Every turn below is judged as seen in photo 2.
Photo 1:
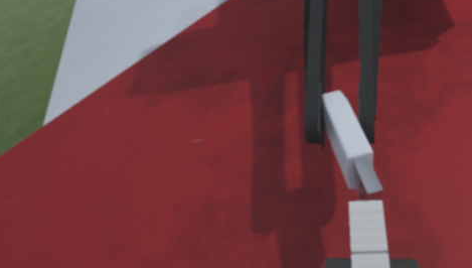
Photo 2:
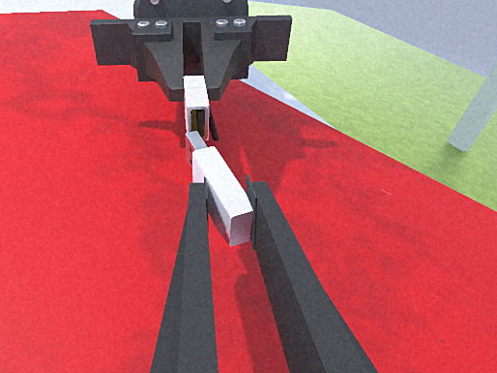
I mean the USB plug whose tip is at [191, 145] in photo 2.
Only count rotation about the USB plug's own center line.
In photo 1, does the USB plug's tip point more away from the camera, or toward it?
Toward
